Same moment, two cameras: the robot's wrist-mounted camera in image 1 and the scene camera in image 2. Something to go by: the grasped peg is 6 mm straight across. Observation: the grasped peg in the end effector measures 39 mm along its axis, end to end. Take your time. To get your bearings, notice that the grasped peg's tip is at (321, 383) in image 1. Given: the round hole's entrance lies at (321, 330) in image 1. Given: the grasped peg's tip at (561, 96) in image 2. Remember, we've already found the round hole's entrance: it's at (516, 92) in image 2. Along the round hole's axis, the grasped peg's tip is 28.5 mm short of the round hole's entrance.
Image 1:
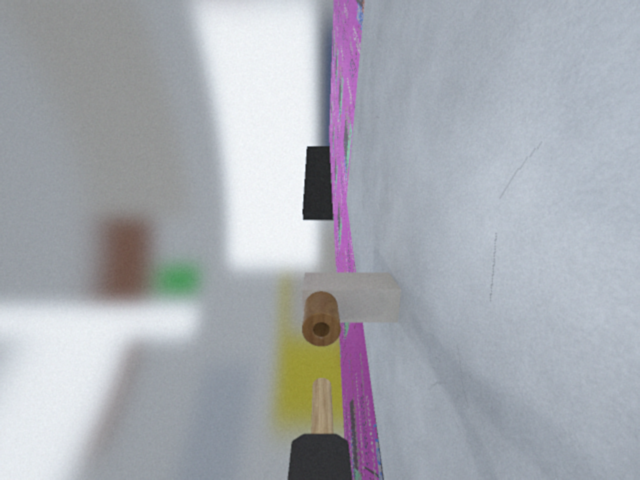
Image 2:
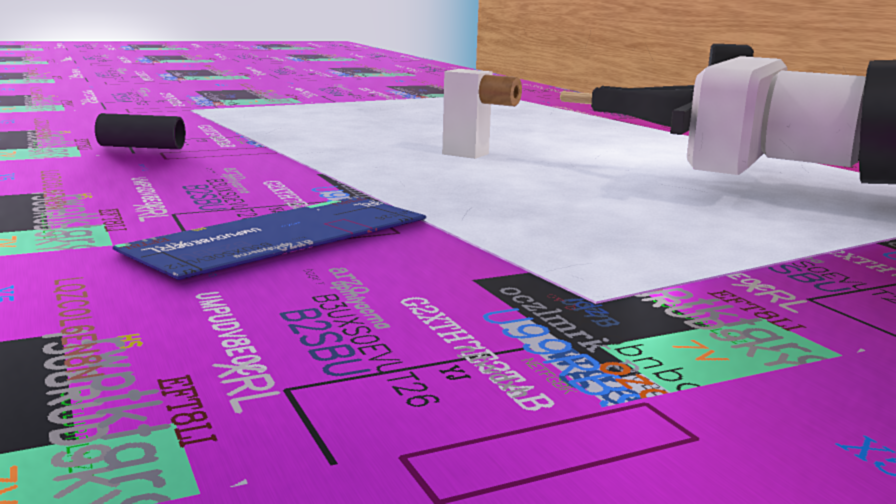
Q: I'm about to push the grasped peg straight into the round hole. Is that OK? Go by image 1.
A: Yes. It's lined up and straight, so push it straight in.
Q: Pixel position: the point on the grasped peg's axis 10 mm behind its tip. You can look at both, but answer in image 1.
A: (322, 411)
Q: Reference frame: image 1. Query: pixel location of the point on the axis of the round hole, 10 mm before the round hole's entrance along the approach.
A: (321, 345)
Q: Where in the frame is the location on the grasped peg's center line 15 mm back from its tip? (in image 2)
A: (585, 98)
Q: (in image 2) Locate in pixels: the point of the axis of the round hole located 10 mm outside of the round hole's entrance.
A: (531, 93)
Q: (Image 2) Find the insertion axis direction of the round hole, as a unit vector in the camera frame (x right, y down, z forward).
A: [-0.88, -0.17, 0.44]
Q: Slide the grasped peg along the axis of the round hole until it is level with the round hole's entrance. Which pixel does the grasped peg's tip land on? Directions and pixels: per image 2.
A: (516, 92)
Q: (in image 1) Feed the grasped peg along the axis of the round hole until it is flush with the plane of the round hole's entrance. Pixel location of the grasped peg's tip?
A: (321, 330)
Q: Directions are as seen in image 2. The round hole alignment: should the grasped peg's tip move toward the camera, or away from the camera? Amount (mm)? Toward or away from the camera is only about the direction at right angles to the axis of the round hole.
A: 0.0 mm
